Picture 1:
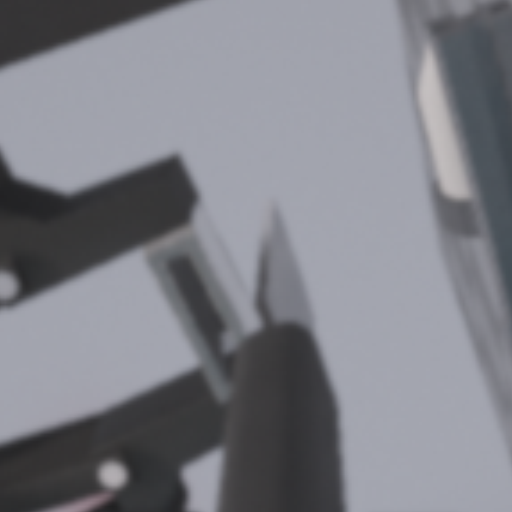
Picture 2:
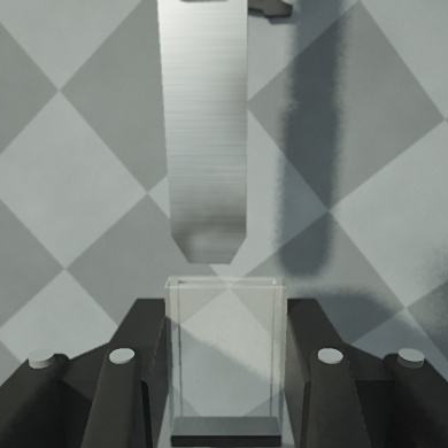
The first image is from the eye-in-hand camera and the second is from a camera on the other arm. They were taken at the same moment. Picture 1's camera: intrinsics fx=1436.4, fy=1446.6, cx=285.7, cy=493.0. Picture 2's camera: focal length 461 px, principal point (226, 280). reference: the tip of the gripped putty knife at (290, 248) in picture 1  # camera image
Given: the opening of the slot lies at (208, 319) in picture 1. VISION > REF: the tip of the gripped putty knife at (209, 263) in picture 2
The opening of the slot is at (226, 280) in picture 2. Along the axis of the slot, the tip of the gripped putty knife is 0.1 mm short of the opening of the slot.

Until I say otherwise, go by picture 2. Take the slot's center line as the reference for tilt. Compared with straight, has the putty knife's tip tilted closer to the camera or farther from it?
Farther from the camera.
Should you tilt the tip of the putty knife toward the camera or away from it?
toward
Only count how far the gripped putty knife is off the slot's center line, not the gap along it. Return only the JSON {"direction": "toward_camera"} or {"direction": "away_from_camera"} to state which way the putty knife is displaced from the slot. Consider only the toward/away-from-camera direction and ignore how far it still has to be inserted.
{"direction": "away_from_camera"}
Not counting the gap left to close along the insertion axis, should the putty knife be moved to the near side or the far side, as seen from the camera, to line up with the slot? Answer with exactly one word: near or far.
near
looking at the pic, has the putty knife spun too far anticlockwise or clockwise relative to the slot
clockwise
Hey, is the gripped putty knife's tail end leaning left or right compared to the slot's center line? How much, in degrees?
1° left
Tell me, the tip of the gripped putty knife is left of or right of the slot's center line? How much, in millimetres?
4.3 mm left
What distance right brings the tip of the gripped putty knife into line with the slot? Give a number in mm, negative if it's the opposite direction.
+4.3
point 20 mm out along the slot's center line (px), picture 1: (210, 354)
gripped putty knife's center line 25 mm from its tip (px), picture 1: (289, 290)
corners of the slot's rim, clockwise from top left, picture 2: (178, 278), (273, 278), (275, 283), (177, 283)
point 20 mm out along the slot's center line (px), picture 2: (226, 197)
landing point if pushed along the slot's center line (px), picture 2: (209, 264)
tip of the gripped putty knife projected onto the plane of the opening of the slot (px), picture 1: (290, 248)
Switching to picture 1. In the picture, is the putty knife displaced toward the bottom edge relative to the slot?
No
